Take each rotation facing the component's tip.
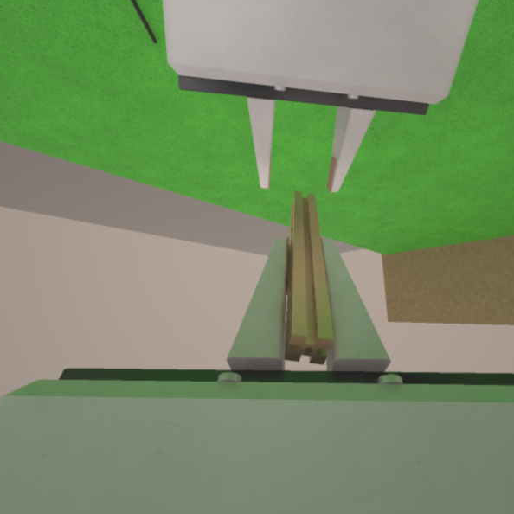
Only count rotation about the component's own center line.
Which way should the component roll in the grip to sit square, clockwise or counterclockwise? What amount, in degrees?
Clockwise, 11°
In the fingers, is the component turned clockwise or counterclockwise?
Counterclockwise
